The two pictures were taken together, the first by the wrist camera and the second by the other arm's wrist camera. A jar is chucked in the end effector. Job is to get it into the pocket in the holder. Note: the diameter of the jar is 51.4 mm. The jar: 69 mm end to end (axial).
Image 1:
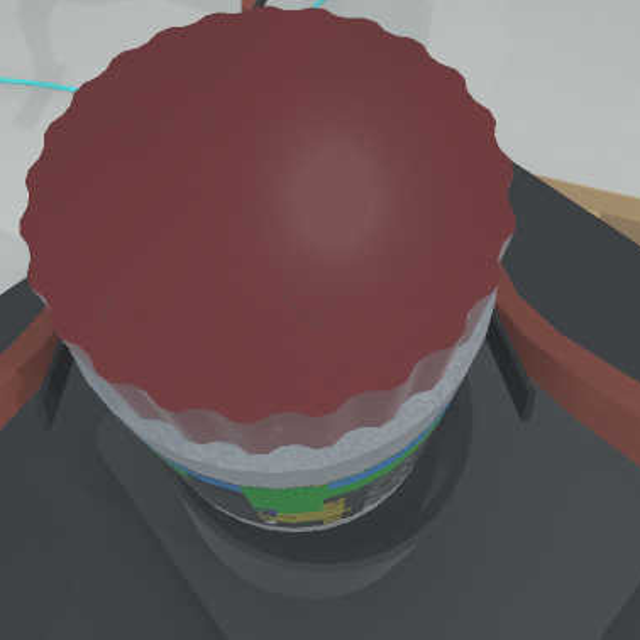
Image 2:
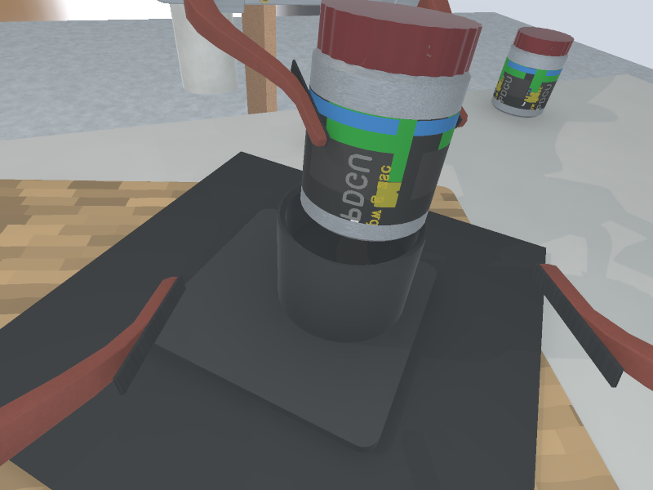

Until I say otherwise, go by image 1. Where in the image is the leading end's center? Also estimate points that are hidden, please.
(290, 379)
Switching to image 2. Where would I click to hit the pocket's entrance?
(352, 213)
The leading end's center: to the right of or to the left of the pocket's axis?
Right
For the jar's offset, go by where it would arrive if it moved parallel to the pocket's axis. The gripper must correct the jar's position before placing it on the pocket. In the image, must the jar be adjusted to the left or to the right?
To the left
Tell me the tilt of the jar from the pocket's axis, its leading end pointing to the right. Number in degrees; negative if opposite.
-1
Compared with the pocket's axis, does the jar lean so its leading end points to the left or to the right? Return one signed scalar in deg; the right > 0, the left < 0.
-1
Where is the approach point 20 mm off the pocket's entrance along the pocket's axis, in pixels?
(359, 171)
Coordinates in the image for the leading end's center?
(362, 206)
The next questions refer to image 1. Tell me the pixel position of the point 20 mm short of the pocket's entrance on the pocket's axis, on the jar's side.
(316, 343)
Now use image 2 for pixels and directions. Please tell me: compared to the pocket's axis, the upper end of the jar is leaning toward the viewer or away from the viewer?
Away
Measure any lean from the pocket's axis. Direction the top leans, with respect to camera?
Away from the camera.
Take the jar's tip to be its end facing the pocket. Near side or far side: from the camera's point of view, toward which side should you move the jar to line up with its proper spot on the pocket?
Near side
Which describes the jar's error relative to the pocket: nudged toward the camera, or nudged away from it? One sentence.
It's nudged away from the camera.
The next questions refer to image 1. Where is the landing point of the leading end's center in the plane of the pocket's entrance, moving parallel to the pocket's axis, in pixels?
(289, 385)
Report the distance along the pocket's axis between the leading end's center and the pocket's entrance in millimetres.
3.0 mm
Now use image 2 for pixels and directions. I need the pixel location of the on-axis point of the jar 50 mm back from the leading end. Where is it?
(387, 78)
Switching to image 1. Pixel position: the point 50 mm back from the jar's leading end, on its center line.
(270, 259)
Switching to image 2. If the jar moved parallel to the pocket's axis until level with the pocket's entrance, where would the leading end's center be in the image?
(361, 212)
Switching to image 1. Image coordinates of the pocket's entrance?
(311, 386)
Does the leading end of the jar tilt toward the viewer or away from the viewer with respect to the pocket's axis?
Away
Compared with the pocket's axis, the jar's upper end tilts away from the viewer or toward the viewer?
Toward
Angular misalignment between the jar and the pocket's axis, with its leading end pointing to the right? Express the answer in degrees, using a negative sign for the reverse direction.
3
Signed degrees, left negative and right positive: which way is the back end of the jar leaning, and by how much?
-3°
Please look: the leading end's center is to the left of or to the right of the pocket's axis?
Left
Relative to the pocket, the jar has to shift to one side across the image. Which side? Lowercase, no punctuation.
right
